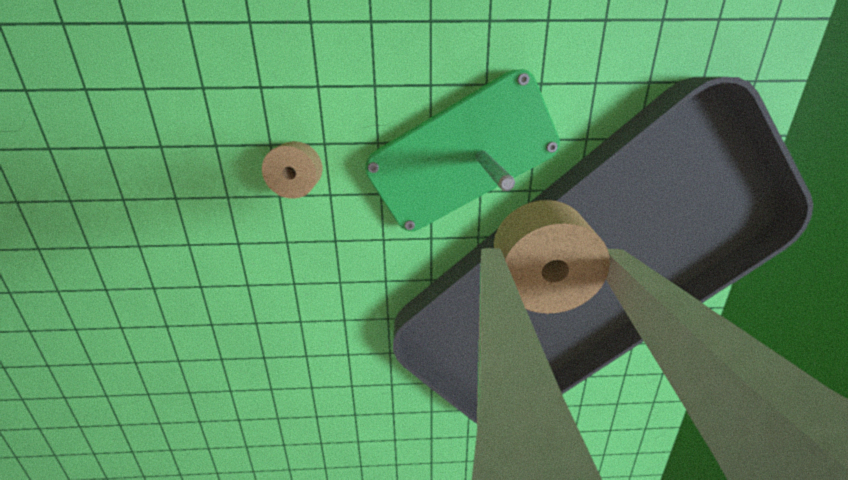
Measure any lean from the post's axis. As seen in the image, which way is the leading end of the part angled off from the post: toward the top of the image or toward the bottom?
top
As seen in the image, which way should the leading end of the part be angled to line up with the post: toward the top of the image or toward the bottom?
bottom
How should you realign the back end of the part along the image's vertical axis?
Tilt it up
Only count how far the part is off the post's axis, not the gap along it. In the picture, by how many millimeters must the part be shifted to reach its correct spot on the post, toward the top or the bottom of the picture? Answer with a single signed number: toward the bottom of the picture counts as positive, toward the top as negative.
-7 mm
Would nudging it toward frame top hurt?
No
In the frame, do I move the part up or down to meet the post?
up
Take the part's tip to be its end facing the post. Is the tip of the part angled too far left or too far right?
Too far right
